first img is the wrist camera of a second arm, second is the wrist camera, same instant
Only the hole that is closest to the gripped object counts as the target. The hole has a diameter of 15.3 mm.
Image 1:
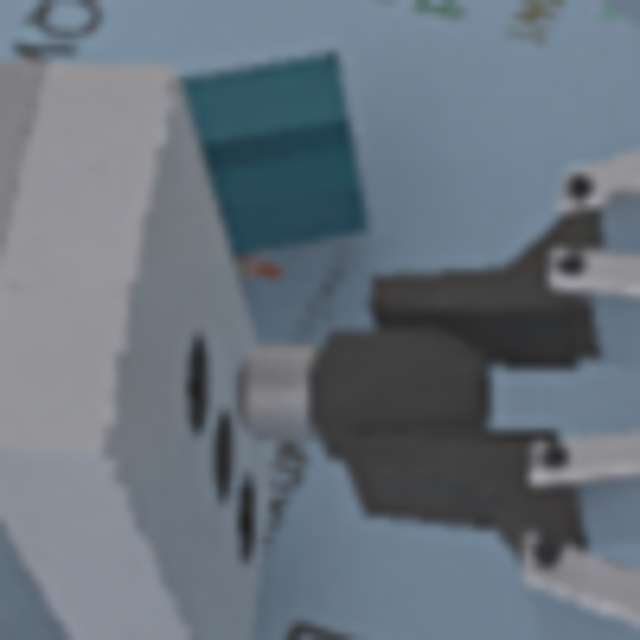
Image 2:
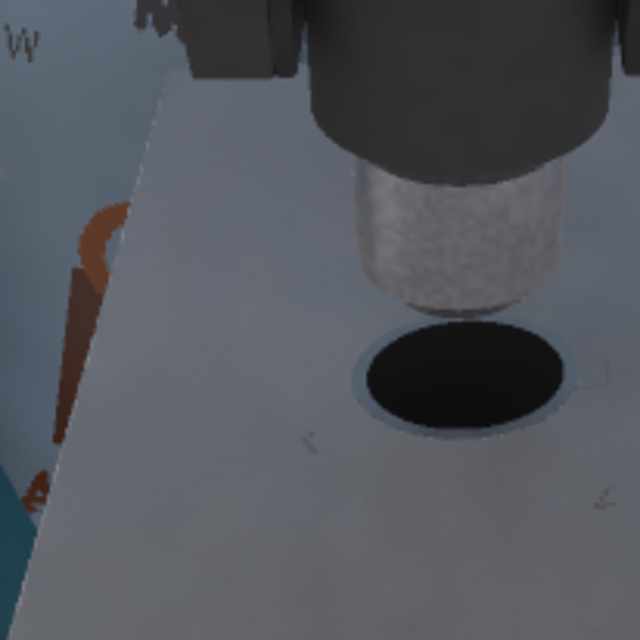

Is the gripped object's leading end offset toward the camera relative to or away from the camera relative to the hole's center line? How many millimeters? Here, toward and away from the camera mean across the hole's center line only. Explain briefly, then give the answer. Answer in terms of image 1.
Image 1: leading end at (245, 392), hole at (198, 386)
Image 2: leading end at (458, 278), hole at (465, 373)
Let g be the gap along the axis, d the offset away from image 1's camera, and s the offset downward in image 1
s ≈ 0.7 mm
In image 1 it looks 7.3 mm out along the axis: 0.97 g + 0.23 d = 7.3
In image 2 it looks -0.1 mm across the axis (right is positive): -0.5 d + 0.87 s = -0.1
Solving: g = 7.2 mm, d = 1.4 mm
Final answer: 1.4 mm away
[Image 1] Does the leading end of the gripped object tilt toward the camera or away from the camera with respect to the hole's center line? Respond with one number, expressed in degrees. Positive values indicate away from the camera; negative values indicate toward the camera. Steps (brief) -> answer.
If it were straight, the gripped object would be seen about 78° from end-on
It's seen about 74° from end-on
Its tail end leans 78 - 74 = 4° toward the camera, so its leading end points away from the camera
Final answer: 4
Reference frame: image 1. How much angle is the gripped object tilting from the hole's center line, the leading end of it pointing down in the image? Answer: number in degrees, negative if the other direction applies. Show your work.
Leading end at (245, 392)
30 mm back along its center line: (435, 397)
If it were straight, that would be at (437, 395)
The difference has a component of 1.9 px down in the image
At about 6.52 px/mm, that's 1.9 / 6.52 = 0.3 mm
Its tail end leans asin(0.3 / 30) = 1° that way, so its leading end points up in the image
Final answer: -1
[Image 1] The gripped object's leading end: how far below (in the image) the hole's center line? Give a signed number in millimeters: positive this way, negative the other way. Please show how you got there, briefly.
Leading end at (245, 392), hole at (198, 386)
Gap along the axis ≈ 7.1 mm
Pushed straight in, it lands at (200, 390)
Its miss has a component of 4.8 px down in the image
Scale that way ≈ 6.42 px/mm
Offset = 4.8 / 6.42 = 0.7 mm
Final answer: 0.7
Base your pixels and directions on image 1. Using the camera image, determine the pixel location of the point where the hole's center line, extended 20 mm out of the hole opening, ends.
(325, 389)
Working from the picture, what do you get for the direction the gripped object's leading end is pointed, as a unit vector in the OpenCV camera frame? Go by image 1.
[-0.99, 0.01, 0.11]
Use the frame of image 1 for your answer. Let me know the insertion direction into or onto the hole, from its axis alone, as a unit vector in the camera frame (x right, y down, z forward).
[-1.00, 0.01, 0.04]
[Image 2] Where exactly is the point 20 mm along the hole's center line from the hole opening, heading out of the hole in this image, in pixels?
(453, 120)
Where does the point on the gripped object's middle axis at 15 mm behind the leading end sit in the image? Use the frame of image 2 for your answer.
(459, 84)
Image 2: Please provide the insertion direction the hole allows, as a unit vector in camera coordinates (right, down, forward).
[0.06, 0.71, 0.71]
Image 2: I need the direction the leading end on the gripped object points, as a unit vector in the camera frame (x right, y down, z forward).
[0.01, 0.66, 0.75]
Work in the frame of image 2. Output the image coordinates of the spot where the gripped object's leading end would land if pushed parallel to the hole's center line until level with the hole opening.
(462, 361)
